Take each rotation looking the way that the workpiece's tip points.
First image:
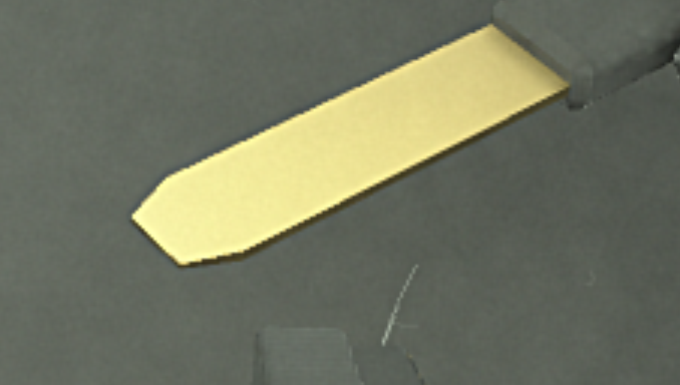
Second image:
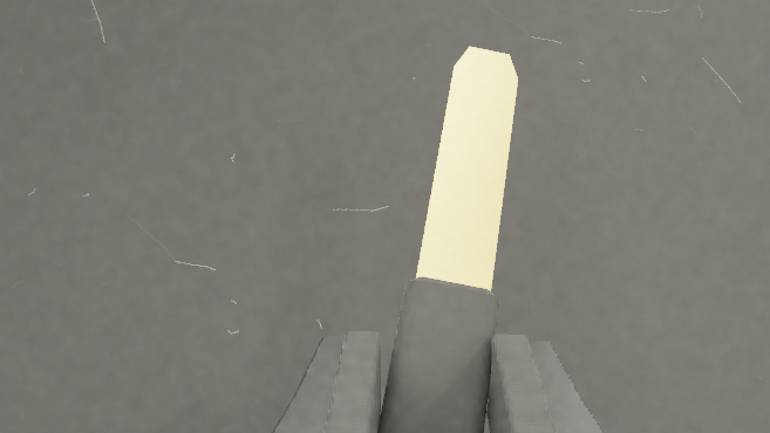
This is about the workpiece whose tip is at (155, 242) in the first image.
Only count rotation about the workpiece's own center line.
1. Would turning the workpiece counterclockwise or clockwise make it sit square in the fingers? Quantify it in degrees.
Counterclockwise, 6 deg
